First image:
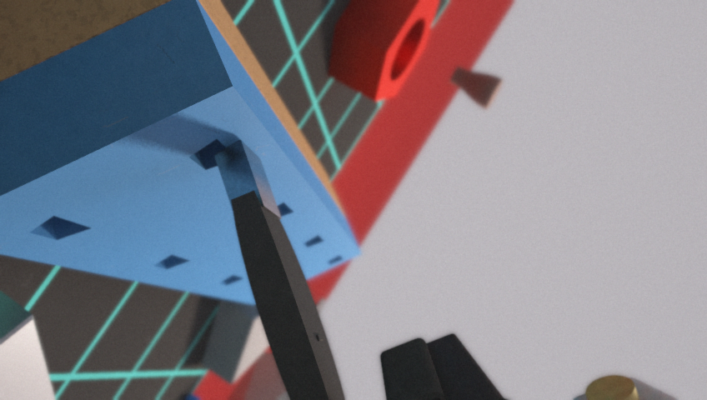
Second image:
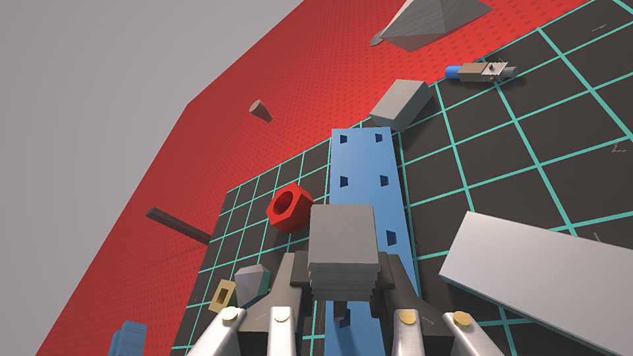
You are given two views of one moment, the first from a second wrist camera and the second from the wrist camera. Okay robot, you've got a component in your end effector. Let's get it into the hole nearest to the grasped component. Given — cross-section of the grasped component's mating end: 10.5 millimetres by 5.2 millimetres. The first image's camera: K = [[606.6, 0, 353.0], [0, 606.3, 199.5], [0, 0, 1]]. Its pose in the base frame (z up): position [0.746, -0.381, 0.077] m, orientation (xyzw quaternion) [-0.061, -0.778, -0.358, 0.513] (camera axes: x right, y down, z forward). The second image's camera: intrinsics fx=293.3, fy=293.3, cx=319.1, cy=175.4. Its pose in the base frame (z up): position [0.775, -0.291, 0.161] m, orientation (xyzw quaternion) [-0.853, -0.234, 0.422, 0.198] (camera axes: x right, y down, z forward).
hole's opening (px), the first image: (212, 156)
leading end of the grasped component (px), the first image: (236, 154)
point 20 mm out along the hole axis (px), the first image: (259, 270)
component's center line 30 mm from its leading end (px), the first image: (296, 329)
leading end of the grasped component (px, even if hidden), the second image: (338, 311)
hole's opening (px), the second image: (344, 317)
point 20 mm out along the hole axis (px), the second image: (343, 303)
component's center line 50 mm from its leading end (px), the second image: (340, 269)
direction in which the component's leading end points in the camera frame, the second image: [0.03, 0.66, 0.75]
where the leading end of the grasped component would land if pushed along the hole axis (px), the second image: (338, 311)
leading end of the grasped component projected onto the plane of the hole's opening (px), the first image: (235, 152)
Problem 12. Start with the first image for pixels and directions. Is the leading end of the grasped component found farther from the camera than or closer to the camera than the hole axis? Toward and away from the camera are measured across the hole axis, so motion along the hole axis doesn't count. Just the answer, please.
farther
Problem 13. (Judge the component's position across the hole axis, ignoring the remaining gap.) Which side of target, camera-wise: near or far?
Far.
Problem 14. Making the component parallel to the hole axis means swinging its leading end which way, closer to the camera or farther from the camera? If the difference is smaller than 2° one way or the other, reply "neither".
neither
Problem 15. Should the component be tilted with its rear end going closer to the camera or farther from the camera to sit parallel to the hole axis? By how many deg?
closer, 1°
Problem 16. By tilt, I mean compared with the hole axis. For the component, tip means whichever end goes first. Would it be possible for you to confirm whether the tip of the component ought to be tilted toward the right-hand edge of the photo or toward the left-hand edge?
It ought to be tilted toward the left-hand edge.
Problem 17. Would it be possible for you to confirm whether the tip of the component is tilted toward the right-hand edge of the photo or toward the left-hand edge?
It is tilted toward the right-hand edge.
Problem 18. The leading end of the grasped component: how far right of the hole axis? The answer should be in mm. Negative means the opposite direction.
+3.6
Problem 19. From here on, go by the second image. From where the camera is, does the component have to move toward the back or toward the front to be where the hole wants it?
front
